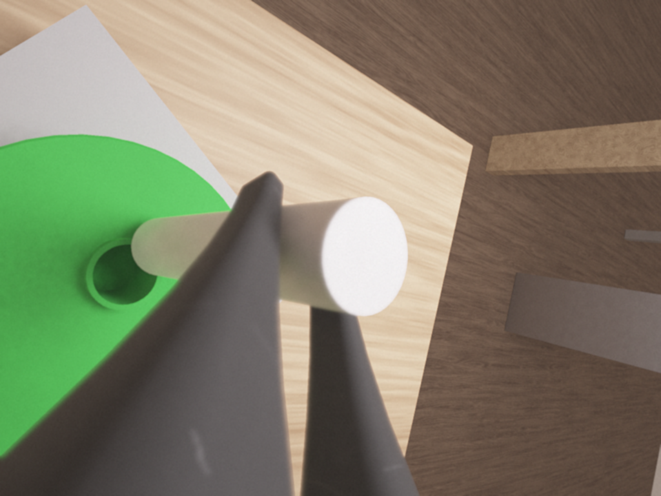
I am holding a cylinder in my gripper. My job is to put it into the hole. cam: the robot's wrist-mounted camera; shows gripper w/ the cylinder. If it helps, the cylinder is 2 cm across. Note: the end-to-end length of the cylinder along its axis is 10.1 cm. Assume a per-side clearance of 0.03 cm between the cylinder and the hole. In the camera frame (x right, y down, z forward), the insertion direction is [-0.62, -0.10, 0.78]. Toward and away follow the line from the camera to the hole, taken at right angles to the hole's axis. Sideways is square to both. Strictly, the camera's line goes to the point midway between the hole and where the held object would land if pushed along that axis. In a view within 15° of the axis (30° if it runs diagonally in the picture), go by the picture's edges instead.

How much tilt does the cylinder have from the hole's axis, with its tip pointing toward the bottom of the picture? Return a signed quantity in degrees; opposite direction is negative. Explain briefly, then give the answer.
Tip at [161, 246]
50 mm back along its center line: [228, 249]
If it were straight, that would be at [225, 267]
The difference has a component of 17.0 px toward the top of the picture
At about 3.88 px/mm, that's 17.0 / 3.88 = 4.4 mm
Its back end leans asin(4.4 / 50) = 5° that way, so its tip points toward the bottom of the picture
Final answer: 5

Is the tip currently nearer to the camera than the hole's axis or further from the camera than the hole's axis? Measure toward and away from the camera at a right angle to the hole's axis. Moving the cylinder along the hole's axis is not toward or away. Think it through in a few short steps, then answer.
Tip at [161, 246], hole at [126, 274]
Gap along the axis ≈ 2.0 mm
Pushed straight in, it lands at [159, 246]
Its miss has a component of 16.4 px further from the camera
Scale that way ≈ 2.94 px/mm
Offset = 16.4 / 2.94 = 5.6 mm
Final answer: further
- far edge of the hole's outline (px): [154, 286]
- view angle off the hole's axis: 17 degrees
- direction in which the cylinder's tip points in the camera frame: [-0.63, -0.02, 0.77]
